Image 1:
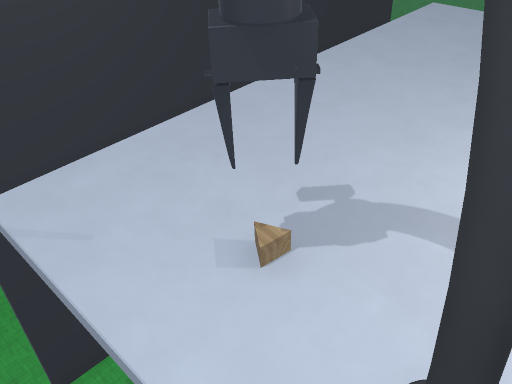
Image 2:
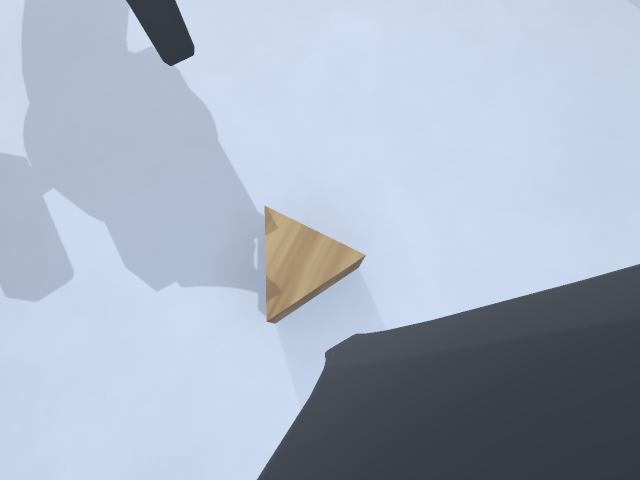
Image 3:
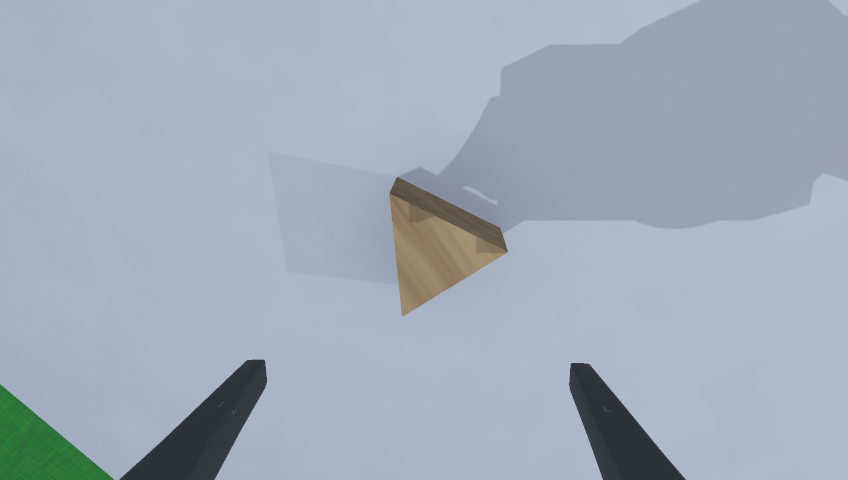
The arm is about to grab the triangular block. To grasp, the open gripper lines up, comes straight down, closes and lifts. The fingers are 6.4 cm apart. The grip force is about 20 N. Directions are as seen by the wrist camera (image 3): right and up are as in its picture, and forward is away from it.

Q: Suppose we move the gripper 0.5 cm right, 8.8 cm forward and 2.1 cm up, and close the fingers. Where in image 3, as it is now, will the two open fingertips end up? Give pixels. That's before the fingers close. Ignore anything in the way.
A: [346, 259] and [521, 259]

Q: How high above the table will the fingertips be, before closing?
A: 3.4 cm

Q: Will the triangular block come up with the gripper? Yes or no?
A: No
